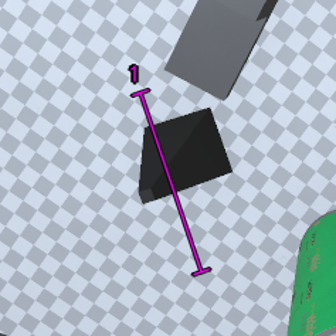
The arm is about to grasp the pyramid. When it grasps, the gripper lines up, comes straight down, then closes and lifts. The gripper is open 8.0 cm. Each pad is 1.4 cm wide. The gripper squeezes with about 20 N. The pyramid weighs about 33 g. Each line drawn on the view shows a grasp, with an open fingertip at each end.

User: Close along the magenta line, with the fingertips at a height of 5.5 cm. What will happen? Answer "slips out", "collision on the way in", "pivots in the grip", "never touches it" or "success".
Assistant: success
